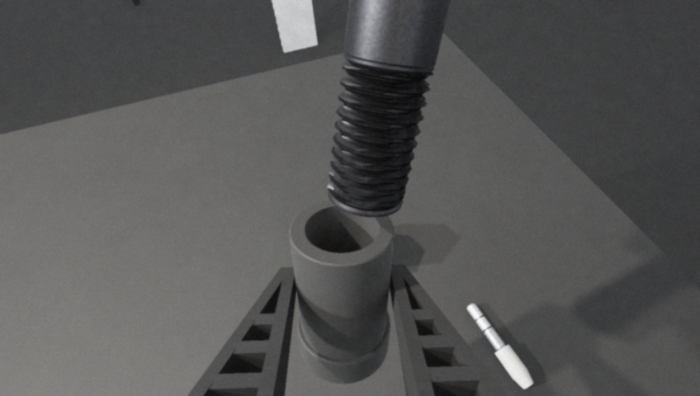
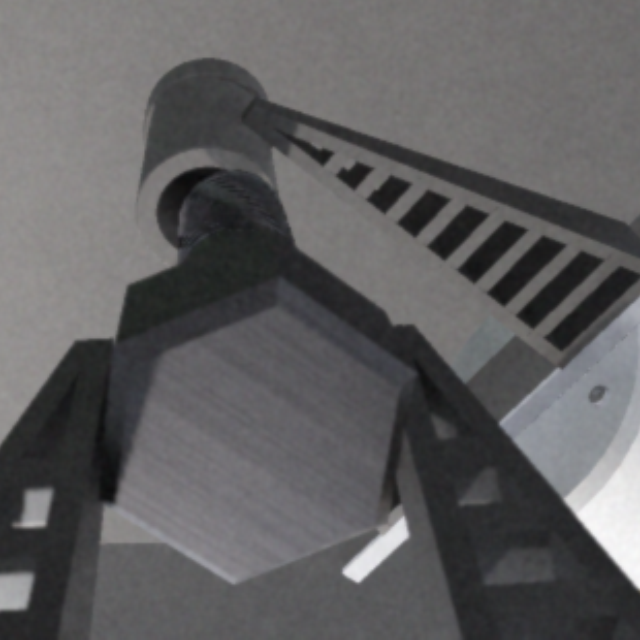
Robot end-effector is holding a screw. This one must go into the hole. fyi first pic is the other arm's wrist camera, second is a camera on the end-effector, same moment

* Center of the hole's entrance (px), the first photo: (341, 227)
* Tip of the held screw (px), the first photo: (364, 198)
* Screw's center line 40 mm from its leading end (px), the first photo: (394, 26)
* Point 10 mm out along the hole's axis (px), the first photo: (341, 197)
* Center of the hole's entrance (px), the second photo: (208, 213)
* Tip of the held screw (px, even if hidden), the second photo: (232, 219)
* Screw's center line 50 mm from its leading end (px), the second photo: (245, 340)
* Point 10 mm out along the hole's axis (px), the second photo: (208, 238)
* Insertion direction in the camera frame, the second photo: [-0.04, -0.39, 0.92]
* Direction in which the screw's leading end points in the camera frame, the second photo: [-0.05, -0.23, 0.97]
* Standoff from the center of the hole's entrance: 10.4 mm
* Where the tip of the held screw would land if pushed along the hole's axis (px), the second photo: (231, 194)
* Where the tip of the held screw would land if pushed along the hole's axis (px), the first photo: (363, 229)
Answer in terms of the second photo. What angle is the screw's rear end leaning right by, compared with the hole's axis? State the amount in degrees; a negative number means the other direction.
1
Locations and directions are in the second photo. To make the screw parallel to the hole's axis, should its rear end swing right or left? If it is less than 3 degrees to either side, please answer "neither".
neither
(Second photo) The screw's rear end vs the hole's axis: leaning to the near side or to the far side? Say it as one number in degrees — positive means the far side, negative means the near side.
-10
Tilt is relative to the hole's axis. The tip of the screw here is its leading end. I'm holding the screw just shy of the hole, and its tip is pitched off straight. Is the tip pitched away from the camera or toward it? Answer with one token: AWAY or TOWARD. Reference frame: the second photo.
AWAY
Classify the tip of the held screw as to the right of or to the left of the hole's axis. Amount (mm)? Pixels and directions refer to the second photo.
Right, 4.7 mm
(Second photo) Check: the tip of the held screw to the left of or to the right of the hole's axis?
Right
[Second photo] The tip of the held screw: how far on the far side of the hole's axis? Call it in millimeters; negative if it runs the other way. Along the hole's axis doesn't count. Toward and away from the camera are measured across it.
-4.0
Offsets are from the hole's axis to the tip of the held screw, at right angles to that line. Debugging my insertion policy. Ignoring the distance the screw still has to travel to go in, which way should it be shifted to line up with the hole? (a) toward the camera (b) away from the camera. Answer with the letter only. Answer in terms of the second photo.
b
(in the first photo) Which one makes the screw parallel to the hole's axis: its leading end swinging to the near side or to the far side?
Far side
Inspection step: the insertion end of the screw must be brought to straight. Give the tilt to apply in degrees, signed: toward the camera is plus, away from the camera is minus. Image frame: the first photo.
-6°
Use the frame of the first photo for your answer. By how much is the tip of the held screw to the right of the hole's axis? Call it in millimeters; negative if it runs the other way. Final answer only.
6.1
